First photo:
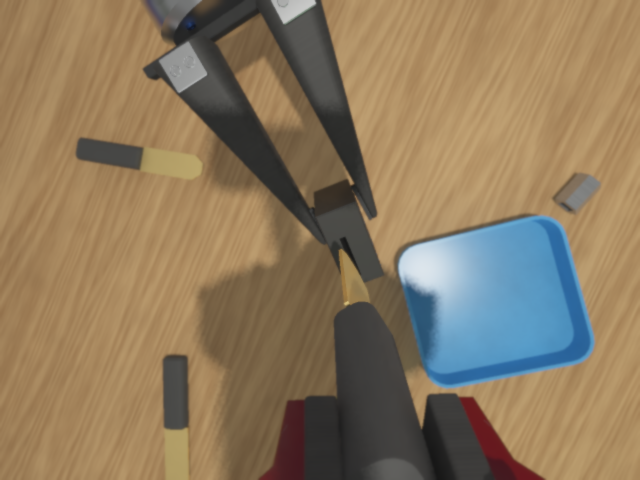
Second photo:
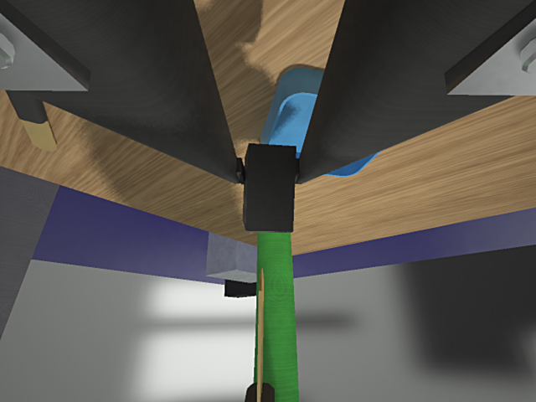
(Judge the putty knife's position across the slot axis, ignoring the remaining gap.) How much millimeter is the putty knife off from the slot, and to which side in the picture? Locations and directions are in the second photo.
2.1 mm to the right
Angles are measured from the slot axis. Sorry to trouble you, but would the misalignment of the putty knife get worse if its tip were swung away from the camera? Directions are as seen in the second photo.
Yes
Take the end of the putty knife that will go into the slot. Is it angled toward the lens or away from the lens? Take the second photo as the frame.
Away from the lens
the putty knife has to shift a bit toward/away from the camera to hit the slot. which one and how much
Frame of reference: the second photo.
away, 8.1 mm
